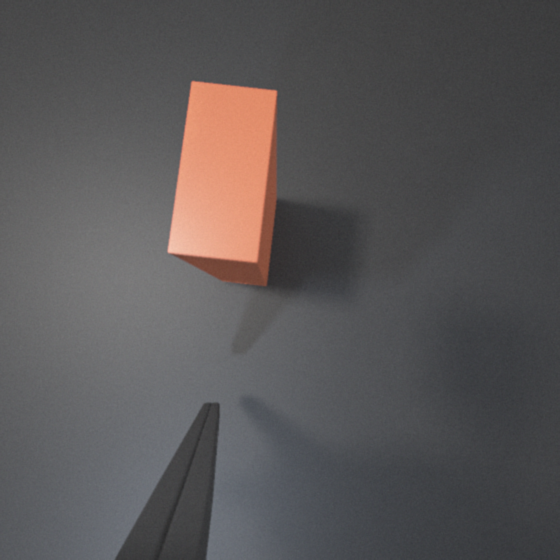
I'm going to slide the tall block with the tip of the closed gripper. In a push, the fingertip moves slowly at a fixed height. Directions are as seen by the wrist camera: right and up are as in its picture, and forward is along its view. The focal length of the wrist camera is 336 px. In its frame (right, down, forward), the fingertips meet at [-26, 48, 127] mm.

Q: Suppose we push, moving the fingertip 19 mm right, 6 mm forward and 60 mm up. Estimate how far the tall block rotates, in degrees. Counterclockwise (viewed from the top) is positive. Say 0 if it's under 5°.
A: 16
